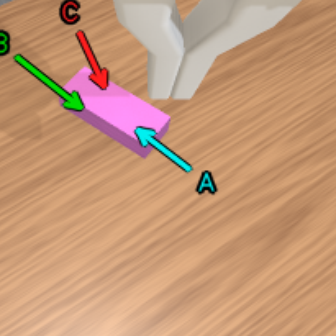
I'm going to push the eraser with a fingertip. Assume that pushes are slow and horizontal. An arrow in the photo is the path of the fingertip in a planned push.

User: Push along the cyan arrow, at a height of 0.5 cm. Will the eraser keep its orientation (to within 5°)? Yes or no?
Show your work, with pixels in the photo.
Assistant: The push goes from (188, 168) to (138, 130).
In the photo, it goes mostly left.
The center of mass is at (113, 111).
The push's line passes through the center of mass.
Pushing left, through the center of mass, slides it with almost no turn.
Answer: Yes
